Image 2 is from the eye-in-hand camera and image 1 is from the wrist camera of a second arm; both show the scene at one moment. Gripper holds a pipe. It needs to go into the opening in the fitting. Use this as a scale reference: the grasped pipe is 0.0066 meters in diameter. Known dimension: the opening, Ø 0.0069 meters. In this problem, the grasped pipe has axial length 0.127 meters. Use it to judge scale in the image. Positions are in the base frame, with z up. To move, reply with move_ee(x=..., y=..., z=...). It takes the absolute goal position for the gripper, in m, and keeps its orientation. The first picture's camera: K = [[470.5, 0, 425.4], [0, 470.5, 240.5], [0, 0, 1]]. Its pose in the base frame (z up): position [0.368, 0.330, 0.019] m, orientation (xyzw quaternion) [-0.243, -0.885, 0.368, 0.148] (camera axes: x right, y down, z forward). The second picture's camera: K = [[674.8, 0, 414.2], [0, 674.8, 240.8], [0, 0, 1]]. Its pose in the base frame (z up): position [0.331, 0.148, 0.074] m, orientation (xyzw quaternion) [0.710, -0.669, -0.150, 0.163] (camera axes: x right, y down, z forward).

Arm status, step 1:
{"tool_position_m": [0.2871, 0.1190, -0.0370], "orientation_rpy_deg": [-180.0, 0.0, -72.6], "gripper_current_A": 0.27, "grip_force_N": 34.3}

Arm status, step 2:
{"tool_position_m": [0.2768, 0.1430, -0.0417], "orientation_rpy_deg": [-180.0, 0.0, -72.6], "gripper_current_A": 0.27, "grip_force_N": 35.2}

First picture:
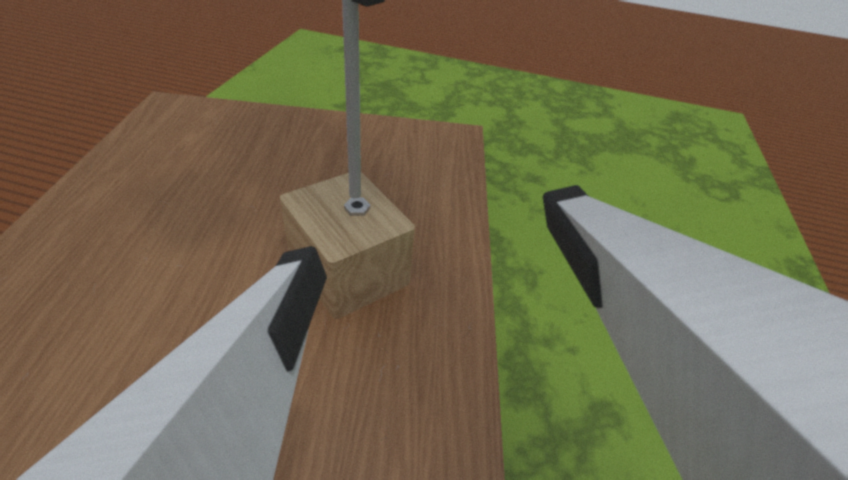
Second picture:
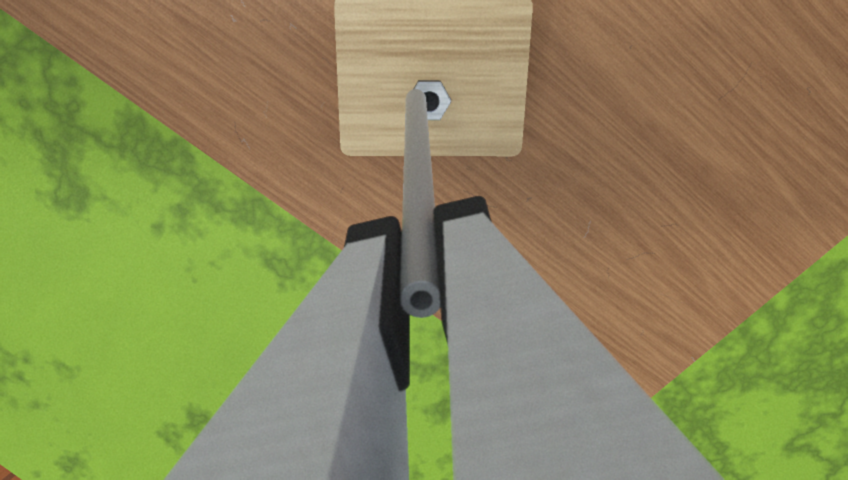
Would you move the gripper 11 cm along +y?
move_ee(x=0.2768, y=0.2530, z=-0.0417)
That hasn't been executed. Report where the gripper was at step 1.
[0.2871, 0.1190, -0.0370]
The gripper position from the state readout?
[0.2768, 0.1430, -0.0417]
